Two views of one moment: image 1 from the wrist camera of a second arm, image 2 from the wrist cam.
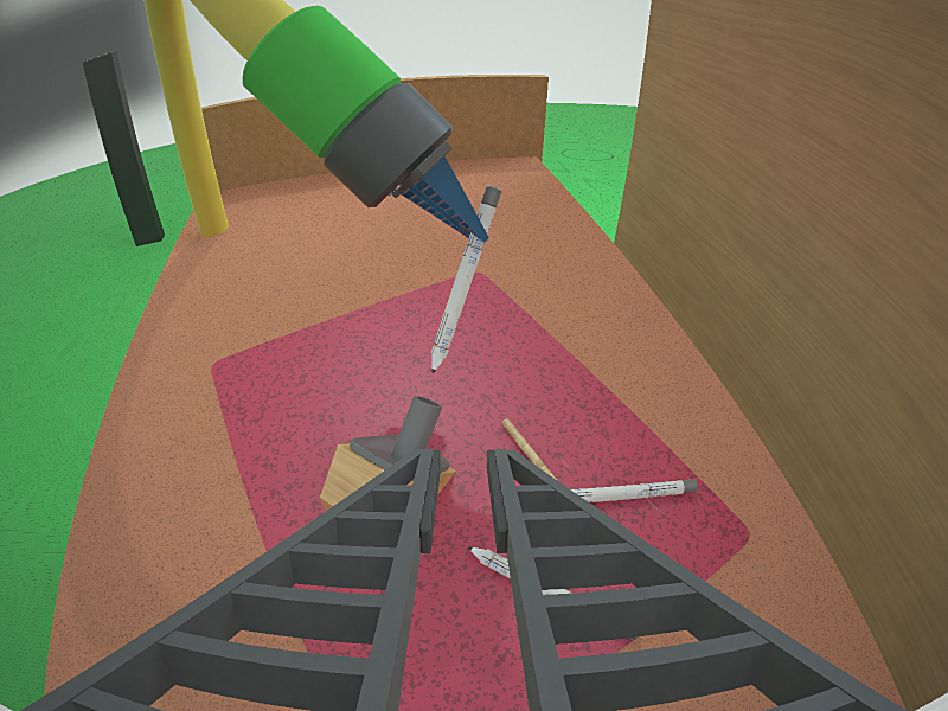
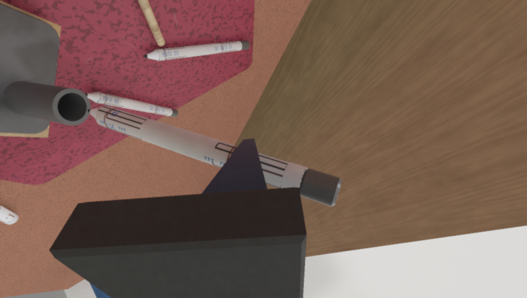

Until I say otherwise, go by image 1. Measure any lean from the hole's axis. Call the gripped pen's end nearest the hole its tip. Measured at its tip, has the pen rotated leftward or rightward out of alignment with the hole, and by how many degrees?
Rightward, 3°
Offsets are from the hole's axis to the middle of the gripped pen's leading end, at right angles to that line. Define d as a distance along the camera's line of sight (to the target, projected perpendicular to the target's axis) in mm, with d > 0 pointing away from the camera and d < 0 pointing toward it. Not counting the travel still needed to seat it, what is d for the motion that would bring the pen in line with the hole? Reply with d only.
-2.0
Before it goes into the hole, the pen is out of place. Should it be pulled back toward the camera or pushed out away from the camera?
Pulled back
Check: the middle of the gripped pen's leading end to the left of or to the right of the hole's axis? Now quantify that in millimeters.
Left, 4.3 mm
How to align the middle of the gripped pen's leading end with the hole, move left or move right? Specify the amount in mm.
Right, 4.3 mm
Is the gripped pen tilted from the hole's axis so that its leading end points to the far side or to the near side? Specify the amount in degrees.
Far side, 5°
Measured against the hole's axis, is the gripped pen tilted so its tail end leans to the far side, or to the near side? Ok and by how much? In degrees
Near side, 5°
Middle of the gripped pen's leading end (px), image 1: [432, 373]
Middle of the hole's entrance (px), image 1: [428, 401]
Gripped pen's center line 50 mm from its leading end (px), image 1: [455, 303]
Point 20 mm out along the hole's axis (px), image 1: [438, 374]
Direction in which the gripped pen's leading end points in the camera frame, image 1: [-0.32, 0.94, 0.16]
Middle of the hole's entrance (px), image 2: [72, 107]
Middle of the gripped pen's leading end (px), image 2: [88, 110]
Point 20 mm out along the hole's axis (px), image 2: [97, 111]
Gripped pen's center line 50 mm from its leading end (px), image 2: [160, 134]
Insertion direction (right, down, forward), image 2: [-0.93, -0.18, 0.33]
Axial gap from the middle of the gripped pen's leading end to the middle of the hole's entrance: 19.1 mm
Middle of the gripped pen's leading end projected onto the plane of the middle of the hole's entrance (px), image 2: [64, 106]
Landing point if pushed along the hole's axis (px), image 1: [422, 398]
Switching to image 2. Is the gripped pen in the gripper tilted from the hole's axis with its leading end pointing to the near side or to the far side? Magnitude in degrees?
Far side, 1°
